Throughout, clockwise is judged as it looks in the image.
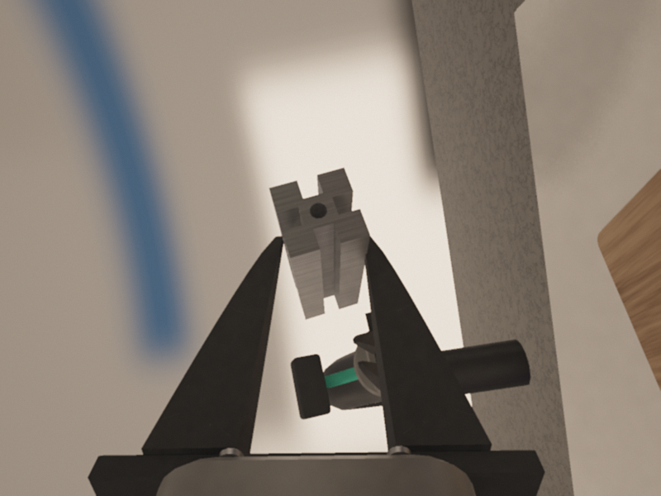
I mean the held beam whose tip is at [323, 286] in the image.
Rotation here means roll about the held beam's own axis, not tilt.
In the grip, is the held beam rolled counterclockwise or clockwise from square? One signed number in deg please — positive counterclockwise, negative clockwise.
+17
